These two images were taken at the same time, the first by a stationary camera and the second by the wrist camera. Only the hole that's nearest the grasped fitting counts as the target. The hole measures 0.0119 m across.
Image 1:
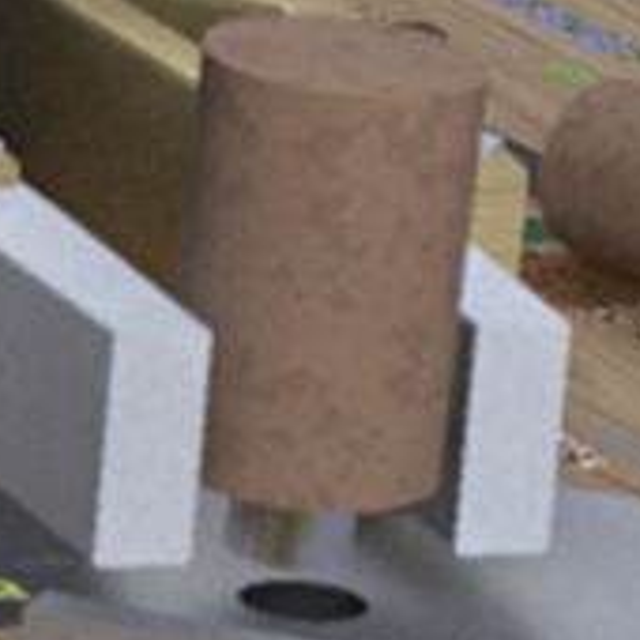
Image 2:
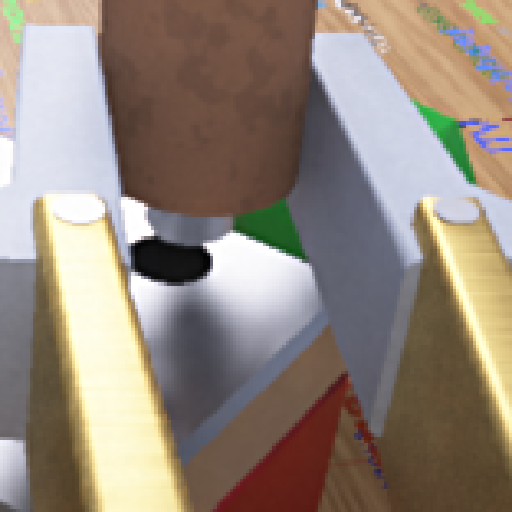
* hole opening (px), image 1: (303, 600)
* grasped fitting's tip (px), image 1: (287, 550)
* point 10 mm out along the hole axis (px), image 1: (313, 493)
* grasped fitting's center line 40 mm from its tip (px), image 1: (338, 118)
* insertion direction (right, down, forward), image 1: [-0.09, 0.98, 0.20]
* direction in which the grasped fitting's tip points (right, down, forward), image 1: [-0.11, 0.97, 0.23]
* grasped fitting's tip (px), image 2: (189, 223)
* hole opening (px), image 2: (168, 258)
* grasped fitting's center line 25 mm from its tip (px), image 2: (206, 38)
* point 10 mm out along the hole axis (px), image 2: (176, 190)
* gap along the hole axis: 5 mm
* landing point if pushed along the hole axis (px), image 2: (185, 256)
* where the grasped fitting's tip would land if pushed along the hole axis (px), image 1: (282, 603)
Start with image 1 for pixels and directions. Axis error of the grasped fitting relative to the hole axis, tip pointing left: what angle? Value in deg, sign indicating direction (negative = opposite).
1
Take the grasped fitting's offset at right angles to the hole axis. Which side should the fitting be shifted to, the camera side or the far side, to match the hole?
The far side, 1 mm.
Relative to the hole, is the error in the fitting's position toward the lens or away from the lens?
Toward the lens
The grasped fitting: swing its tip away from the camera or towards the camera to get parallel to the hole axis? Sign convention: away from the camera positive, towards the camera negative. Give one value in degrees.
-2
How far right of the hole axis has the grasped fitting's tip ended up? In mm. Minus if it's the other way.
-2
